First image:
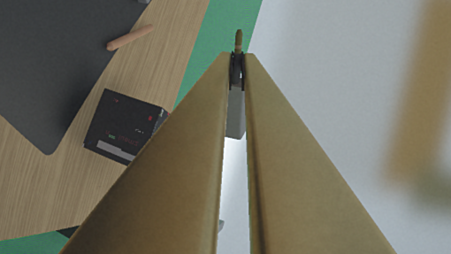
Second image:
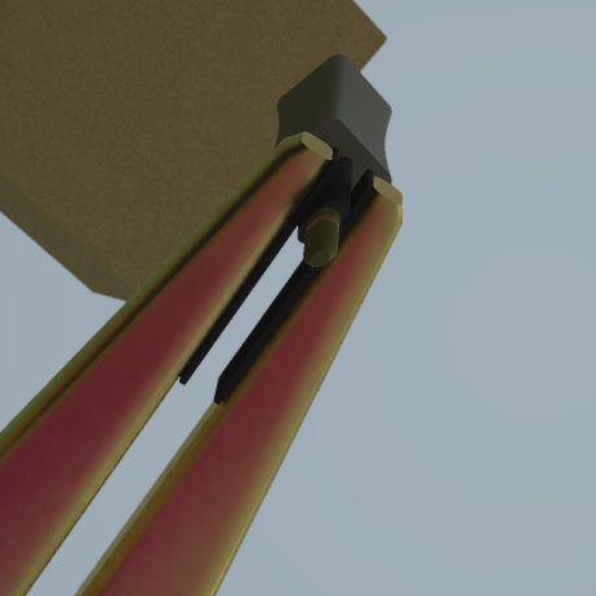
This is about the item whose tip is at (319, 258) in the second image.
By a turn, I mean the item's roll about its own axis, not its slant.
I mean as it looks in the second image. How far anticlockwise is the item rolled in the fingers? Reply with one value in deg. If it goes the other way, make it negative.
-16
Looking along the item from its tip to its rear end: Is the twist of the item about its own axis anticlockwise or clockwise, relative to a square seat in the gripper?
Clockwise
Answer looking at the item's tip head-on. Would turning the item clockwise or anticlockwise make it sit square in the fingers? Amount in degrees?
Anticlockwise, 16°
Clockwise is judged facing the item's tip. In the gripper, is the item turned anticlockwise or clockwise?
Clockwise
